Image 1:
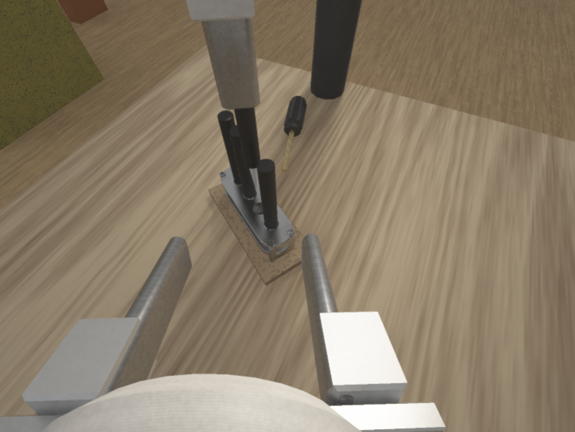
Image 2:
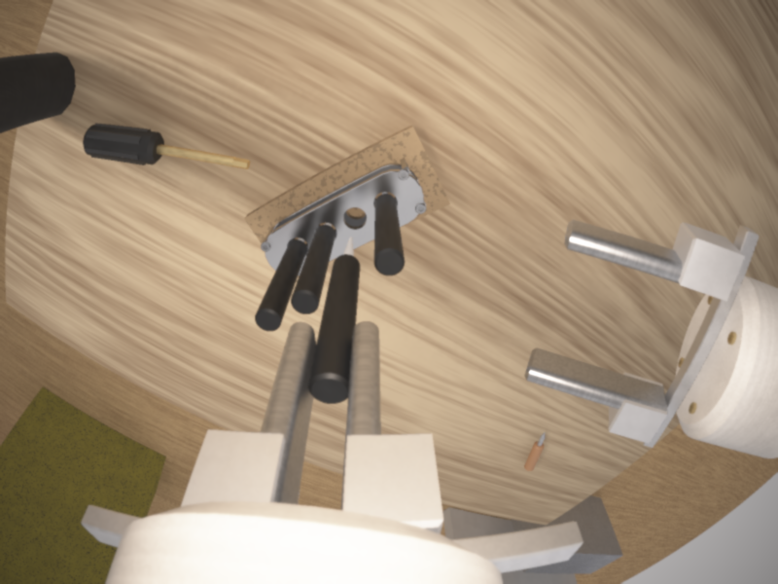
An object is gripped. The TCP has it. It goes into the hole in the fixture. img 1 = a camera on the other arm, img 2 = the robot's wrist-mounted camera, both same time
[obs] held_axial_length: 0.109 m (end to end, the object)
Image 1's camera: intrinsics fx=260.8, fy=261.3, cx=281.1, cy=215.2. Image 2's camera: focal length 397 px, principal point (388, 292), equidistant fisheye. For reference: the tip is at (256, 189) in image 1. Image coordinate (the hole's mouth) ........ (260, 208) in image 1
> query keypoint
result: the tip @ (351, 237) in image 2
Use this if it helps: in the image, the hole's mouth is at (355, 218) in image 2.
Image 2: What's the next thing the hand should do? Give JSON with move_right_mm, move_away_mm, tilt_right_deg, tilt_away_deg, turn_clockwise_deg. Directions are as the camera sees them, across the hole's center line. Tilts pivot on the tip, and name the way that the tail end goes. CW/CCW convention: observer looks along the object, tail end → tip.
{"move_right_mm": 0.6, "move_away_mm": -0.6, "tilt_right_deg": 0, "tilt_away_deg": 0, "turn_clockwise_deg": 0}
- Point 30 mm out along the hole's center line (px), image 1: (257, 188)
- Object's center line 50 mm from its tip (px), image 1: (249, 145)
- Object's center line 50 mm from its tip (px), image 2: (343, 286)
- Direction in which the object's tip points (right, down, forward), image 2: [-0.03, -0.50, 0.86]
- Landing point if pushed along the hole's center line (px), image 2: (353, 219)
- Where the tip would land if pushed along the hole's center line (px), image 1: (259, 207)

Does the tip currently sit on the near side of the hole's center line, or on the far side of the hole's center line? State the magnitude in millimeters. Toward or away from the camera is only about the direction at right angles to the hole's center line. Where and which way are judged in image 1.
Far side, 0.7 mm
